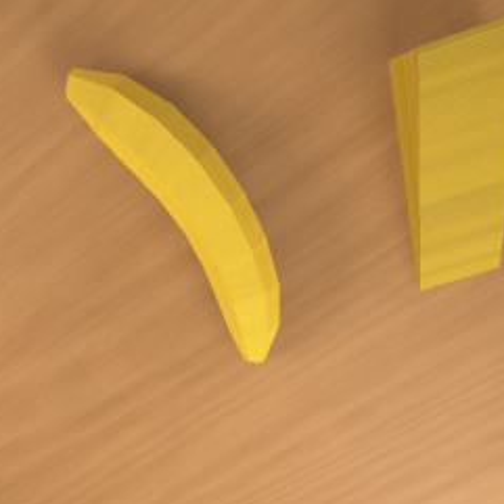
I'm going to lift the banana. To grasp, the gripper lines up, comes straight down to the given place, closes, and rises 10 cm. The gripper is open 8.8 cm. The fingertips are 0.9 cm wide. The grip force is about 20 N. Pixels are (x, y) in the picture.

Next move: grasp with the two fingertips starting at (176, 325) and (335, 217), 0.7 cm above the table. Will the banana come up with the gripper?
Yes.
